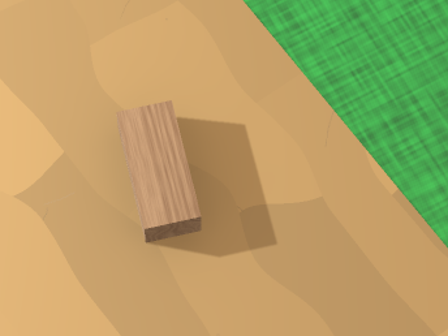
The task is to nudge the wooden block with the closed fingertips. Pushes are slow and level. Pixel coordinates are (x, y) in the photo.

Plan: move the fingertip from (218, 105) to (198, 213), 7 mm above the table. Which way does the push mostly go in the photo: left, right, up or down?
down

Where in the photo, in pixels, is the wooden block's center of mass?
(158, 171)

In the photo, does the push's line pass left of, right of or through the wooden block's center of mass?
Right of it

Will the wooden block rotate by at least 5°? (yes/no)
yes
